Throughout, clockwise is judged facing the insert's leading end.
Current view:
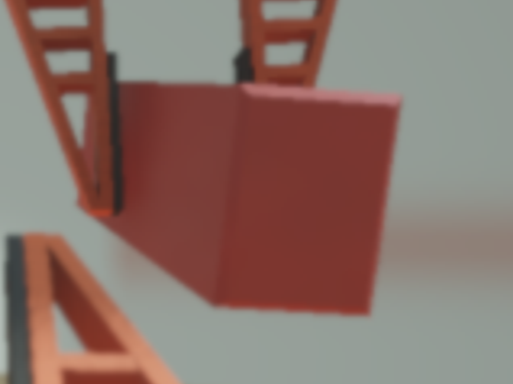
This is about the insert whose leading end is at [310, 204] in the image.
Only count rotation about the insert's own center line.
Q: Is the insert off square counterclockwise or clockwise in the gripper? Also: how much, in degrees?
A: Clockwise, 6 deg

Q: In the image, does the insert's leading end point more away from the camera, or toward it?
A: Toward

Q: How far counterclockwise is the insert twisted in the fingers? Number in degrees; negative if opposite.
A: -6
